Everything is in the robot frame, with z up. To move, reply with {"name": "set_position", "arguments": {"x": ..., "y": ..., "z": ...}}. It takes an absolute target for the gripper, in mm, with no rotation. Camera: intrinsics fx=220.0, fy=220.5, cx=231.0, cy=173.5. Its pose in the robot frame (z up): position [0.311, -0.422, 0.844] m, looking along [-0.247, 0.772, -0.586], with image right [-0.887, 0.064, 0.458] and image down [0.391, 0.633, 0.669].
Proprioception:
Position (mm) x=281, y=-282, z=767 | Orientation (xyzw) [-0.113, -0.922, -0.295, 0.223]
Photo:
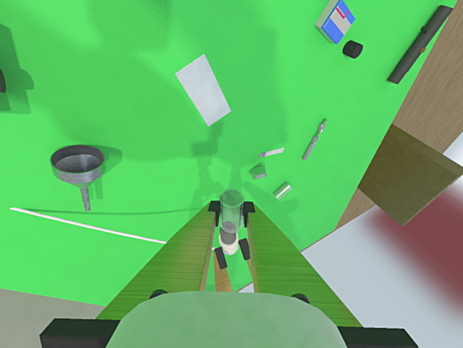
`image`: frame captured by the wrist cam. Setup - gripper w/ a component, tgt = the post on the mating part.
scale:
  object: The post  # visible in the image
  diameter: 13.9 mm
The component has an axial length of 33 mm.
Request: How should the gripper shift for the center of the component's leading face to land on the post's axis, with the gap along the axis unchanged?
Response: {"name": "set_position", "arguments": {"x": 284, "y": -282, "z": 766}}
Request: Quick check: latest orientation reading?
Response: [-0.113, -0.922, -0.295, 0.223]
